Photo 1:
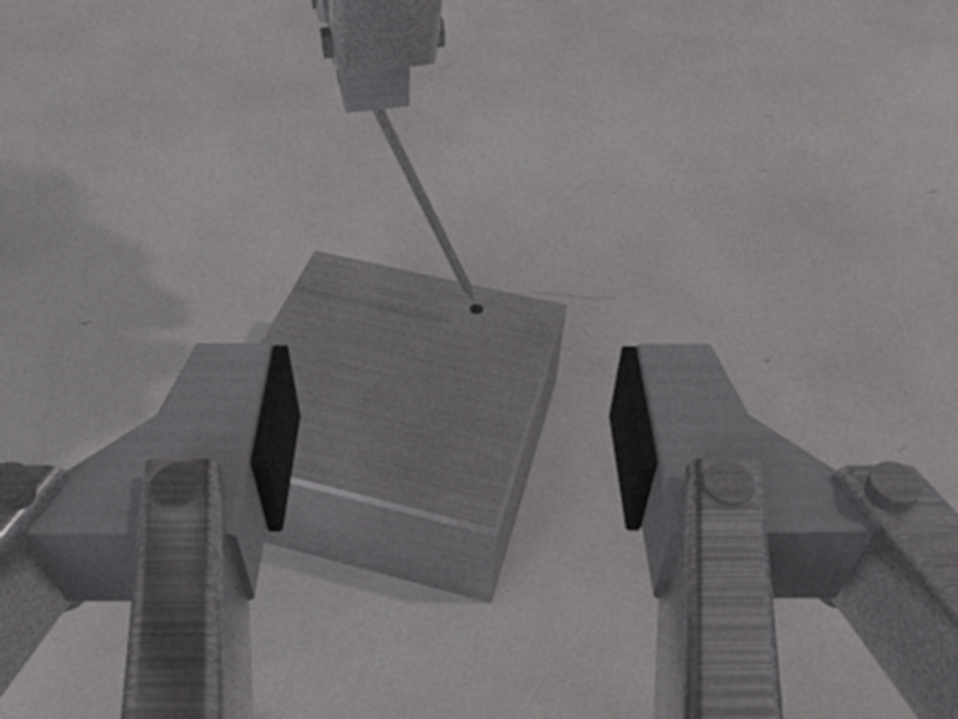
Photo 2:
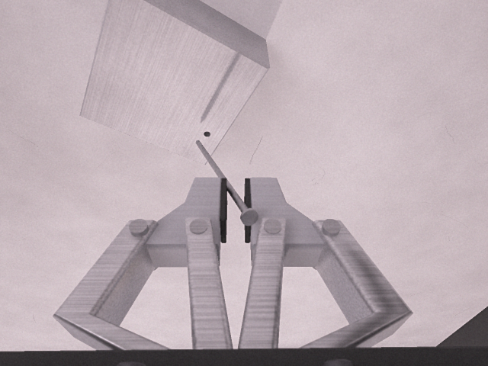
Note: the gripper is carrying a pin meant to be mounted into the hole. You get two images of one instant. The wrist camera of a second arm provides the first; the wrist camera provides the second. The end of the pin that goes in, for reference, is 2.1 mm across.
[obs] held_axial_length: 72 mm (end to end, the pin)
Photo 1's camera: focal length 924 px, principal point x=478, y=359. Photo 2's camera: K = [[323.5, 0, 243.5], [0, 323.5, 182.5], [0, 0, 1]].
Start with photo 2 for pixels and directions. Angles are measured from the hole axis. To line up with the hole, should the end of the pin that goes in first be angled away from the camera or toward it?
toward

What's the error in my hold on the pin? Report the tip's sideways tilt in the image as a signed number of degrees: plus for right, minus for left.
-14°

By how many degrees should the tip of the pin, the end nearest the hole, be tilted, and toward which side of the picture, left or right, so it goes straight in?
14° to the right

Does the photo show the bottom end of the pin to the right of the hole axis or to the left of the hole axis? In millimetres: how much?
left, 4.4 mm

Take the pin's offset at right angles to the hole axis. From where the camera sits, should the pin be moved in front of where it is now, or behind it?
behind

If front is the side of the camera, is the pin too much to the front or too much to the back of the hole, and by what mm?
Too much to the front, 1.1 mm.
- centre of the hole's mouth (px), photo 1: x=476, y=308
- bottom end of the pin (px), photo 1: x=473, y=300
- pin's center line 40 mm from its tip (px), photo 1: x=392, y=138
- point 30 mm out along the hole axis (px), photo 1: x=480, y=205
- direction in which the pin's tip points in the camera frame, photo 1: [0.39, 0.75, 0.54]
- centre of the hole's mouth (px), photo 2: x=207, y=134
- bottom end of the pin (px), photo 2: x=196, y=140
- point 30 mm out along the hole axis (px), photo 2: x=202, y=179
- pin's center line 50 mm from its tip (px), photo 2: x=226, y=184
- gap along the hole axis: 7.2 mm
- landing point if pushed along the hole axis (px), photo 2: x=198, y=131
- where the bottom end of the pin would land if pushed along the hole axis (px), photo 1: x=472, y=323

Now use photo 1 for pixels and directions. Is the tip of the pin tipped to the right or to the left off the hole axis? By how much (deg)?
right, 25°

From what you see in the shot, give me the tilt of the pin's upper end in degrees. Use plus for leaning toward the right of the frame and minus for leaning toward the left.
-25°
